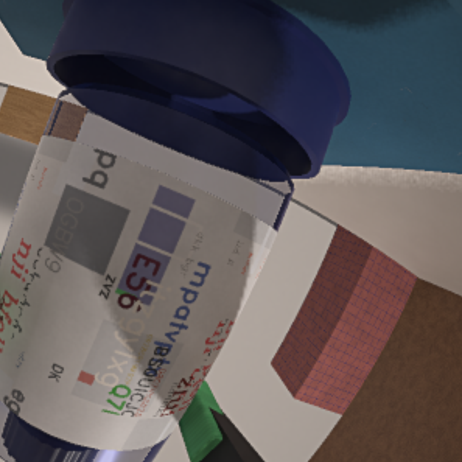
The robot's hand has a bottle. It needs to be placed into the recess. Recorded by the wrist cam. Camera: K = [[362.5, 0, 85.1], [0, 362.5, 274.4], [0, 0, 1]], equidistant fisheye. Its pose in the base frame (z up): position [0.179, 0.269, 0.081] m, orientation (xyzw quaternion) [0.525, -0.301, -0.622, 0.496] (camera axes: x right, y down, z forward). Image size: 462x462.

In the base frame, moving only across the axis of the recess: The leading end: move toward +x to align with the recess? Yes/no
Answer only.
no

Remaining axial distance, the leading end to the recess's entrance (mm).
4.3 mm

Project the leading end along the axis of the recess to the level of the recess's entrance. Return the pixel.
[185, 118]

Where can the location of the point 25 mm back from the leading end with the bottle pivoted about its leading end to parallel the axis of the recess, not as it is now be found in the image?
[138, 236]

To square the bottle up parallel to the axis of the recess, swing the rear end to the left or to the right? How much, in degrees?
0°

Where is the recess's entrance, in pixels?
[181, 119]

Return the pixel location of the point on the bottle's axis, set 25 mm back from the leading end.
[138, 236]

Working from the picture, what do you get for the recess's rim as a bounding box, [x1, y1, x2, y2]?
[53, 54, 311, 175]

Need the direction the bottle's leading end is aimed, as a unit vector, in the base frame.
[-0.01, 0.00, -1.00]

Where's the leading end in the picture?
[179, 135]

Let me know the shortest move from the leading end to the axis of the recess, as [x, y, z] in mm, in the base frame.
[-3.5, -0.1, 0.0]

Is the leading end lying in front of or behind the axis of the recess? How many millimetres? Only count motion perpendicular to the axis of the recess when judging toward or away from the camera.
in front, 3.4 mm

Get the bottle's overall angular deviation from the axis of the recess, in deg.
0°

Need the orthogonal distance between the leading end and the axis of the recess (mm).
3.5 mm
